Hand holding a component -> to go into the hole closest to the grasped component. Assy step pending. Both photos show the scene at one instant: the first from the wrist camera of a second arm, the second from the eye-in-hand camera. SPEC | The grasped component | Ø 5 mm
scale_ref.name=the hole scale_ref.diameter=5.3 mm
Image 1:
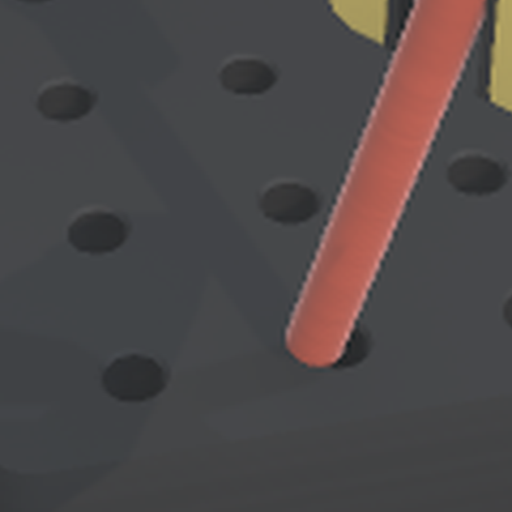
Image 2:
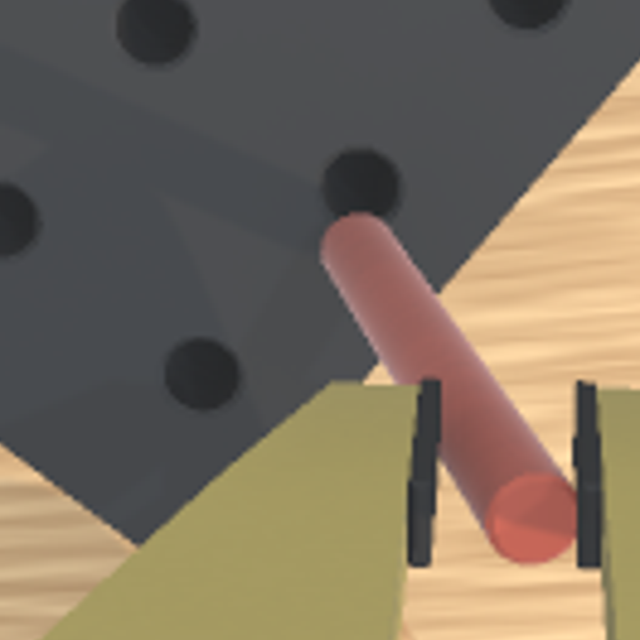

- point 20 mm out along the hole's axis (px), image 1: [345, 174]
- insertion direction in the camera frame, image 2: [0.02, -0.25, 0.97]
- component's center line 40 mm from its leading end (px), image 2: [492, 455]
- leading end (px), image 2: [356, 247]
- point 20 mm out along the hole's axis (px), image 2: [339, 277]
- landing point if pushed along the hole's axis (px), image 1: [312, 364]
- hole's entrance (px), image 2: [359, 189]
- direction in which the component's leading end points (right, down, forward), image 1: [-0.22, 0.62, 0.75]
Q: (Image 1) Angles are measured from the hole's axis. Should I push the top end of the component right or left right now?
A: Left
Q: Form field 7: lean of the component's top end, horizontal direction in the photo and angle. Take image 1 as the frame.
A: Right, 11.5°
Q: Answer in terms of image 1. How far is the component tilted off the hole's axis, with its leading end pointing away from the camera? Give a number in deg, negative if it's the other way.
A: 7.7
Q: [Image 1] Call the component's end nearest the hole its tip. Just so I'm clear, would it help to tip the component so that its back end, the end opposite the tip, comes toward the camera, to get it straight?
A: No
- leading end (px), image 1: [313, 343]
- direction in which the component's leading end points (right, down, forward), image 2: [-0.22, -0.24, 0.95]
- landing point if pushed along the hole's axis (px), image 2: [359, 236]
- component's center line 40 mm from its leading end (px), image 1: [436, 40]
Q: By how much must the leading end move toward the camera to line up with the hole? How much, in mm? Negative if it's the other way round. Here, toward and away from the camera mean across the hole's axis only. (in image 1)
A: -3
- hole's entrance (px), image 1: [336, 341]
